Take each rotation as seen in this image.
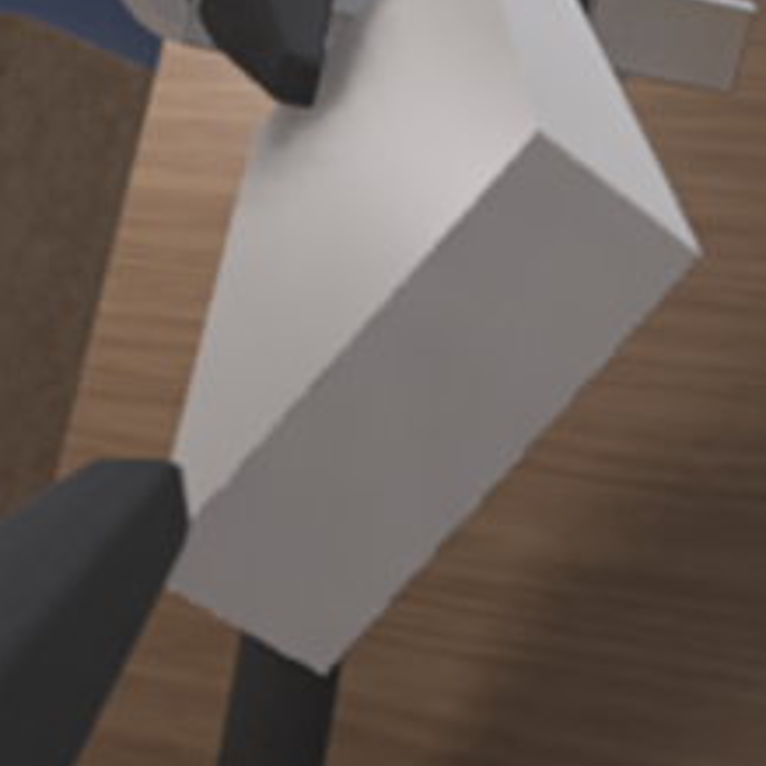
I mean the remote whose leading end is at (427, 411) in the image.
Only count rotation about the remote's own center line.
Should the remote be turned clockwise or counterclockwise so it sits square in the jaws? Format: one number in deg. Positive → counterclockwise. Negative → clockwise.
27

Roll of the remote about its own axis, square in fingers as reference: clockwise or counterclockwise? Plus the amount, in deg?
Clockwise, 27°
